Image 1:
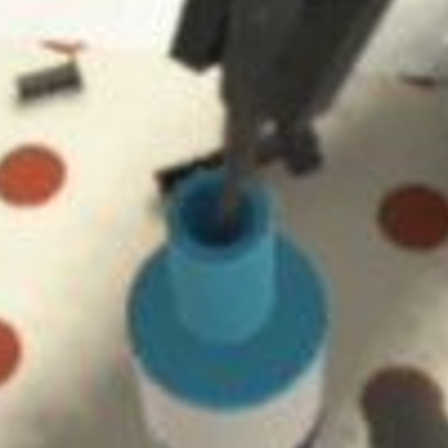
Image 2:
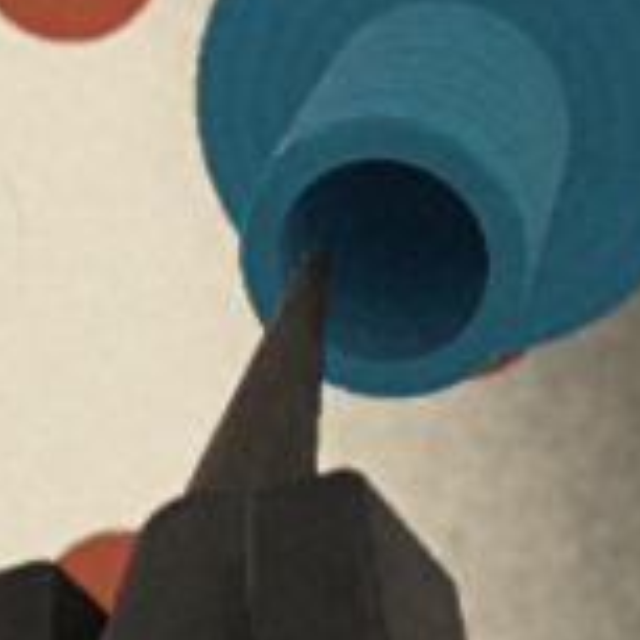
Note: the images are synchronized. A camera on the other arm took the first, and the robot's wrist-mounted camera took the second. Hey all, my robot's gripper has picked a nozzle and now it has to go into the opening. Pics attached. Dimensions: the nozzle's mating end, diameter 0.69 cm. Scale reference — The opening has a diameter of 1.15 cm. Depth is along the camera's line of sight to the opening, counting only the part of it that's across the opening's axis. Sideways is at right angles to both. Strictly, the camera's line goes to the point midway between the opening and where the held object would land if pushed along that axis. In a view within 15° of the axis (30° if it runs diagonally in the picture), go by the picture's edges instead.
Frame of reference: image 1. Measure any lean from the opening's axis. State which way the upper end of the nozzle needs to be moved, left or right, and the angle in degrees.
Left, 10 degrees

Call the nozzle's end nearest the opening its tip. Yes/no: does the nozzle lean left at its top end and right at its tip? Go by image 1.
no

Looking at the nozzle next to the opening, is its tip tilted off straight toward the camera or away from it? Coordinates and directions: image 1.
Its tip is tilted off toward the camera.

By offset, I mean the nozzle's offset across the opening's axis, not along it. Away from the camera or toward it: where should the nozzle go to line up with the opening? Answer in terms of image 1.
Away from it

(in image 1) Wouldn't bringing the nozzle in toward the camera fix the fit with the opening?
No

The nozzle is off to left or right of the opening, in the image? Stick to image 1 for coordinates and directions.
Right
